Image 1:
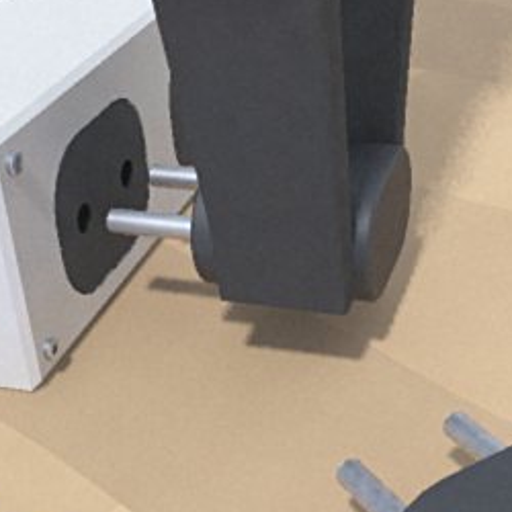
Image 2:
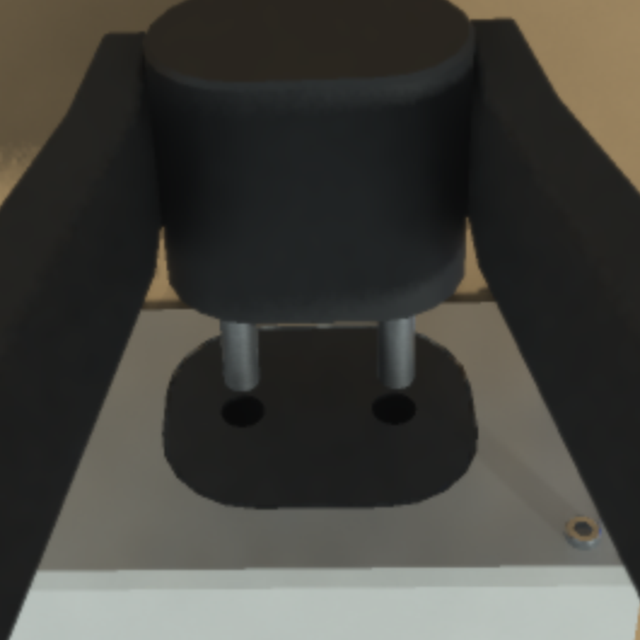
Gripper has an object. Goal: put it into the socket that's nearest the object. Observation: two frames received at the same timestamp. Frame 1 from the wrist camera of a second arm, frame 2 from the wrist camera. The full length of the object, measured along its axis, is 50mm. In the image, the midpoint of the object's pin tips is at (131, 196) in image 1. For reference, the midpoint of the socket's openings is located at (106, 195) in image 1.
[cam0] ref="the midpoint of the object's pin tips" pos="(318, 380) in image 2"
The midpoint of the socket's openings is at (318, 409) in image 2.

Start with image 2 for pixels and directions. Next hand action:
It's lined up and straight, so slide it straight in.
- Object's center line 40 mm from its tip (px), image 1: (338, 217)
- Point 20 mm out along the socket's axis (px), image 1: (206, 204)
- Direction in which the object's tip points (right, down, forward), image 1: [-0.96, -0.11, 0.24]
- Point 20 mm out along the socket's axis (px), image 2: (313, 287)
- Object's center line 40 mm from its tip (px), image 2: (309, 108)
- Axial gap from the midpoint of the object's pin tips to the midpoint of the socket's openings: 5.3 mm
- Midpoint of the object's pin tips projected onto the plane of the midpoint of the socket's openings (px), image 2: (319, 411)
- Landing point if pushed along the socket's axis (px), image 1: (105, 194)
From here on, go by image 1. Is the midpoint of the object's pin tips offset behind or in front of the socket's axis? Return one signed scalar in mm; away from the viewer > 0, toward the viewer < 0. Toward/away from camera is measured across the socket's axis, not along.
-0.3
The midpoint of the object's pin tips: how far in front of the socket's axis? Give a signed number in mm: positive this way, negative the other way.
0.3
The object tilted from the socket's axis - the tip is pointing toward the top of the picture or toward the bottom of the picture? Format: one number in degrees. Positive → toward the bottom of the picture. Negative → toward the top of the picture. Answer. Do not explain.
0
